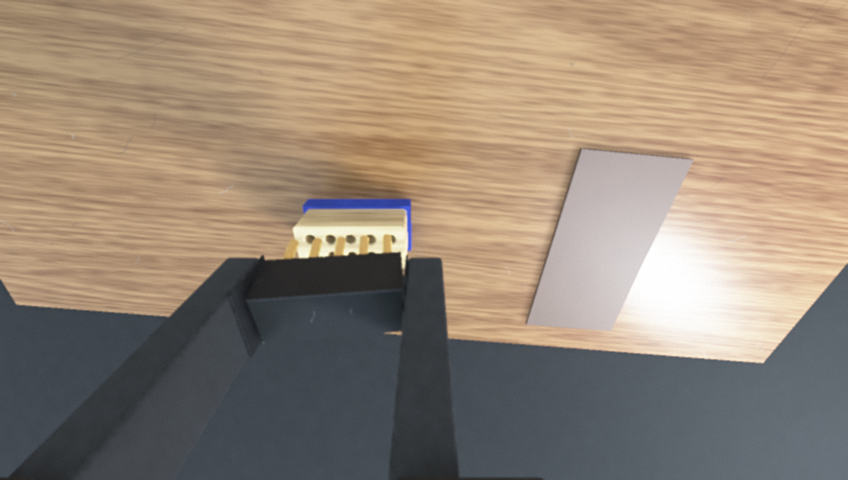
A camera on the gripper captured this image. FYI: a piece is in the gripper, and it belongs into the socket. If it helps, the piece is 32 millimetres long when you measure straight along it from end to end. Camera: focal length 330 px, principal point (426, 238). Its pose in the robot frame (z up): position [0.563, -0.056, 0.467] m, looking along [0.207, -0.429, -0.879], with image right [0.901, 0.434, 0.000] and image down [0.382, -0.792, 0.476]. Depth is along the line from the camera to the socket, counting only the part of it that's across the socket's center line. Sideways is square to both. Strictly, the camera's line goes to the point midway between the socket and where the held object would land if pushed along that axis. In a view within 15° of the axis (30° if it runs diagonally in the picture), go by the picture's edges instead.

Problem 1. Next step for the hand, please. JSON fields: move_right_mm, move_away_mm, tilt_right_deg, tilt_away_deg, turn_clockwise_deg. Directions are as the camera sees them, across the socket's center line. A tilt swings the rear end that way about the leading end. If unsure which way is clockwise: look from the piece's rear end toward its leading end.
{"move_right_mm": 2.7, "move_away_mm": 7.1, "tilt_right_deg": -8, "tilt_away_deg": -3, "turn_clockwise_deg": 0}
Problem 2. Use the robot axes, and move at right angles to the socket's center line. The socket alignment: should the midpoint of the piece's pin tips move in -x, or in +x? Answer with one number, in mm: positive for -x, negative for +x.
-3
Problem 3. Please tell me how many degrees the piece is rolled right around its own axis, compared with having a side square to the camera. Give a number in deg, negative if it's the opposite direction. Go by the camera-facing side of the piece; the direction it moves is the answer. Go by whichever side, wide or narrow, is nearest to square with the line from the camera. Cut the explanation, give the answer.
-15
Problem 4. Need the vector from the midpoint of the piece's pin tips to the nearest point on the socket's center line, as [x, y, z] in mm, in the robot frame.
[2.7, -7.1, 0.0]
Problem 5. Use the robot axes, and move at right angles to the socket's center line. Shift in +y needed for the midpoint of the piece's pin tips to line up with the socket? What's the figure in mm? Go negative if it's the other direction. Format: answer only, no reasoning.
-7
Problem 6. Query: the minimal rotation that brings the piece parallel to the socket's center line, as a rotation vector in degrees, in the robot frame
[-2, -8, 0]
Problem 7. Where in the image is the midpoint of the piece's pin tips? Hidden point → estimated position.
(342, 249)
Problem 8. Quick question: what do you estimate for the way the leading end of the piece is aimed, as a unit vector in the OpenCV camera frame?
[-0.11, -0.56, 0.82]
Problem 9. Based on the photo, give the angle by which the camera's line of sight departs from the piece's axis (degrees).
36°
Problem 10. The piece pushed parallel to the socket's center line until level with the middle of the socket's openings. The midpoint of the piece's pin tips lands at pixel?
(350, 231)
